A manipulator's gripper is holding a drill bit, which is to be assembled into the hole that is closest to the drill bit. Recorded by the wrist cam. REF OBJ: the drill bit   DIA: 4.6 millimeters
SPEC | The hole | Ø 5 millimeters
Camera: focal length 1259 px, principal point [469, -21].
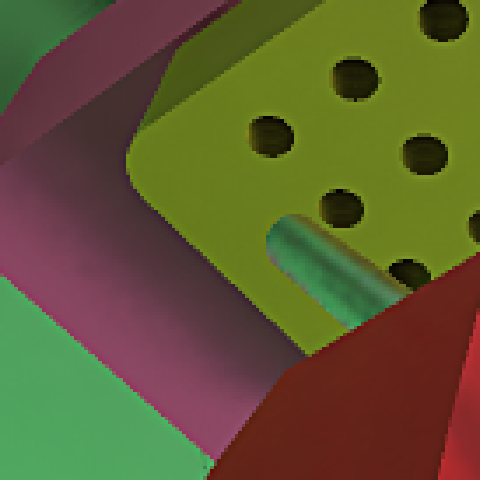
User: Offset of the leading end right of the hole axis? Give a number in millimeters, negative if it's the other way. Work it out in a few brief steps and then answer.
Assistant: Leading end at [291, 240], hole at [354, 79]
Gap along the axis ≈ 26.5 mm
Pushed straight in, it lands at [331, 76]
Its miss has a component of 23.4 px left
Scale that way ≈ 10.06 px/mm
Offset = 23.4 / 10.06 = 2.3 mm
Final answer: -2.3

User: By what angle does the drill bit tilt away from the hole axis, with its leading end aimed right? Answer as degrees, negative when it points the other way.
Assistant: -21

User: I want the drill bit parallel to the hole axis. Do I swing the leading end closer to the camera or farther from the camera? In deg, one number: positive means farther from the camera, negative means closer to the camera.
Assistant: -28

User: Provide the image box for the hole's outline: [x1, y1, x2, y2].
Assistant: [329, 57, 379, 100]

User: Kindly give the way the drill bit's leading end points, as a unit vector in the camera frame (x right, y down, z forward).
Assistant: [-0.43, -0.05, 0.90]

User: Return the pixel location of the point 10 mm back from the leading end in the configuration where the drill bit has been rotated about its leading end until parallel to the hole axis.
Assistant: [270, 324]
